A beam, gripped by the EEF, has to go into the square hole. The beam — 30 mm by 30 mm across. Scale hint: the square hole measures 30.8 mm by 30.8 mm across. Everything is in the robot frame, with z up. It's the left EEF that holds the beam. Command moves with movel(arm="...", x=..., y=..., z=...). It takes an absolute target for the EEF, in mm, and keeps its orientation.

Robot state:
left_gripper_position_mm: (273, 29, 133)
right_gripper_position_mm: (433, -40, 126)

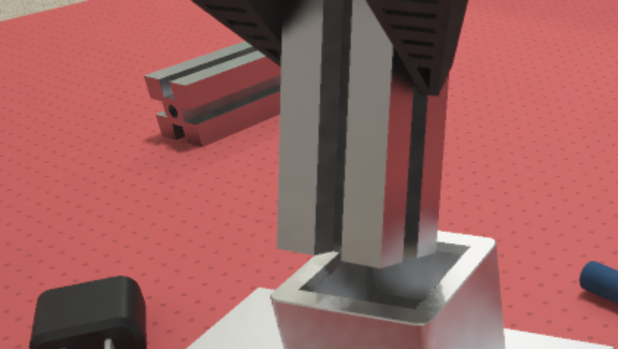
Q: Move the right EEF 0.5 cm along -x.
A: movel(arm="right", x=428, y=-40, z=126)
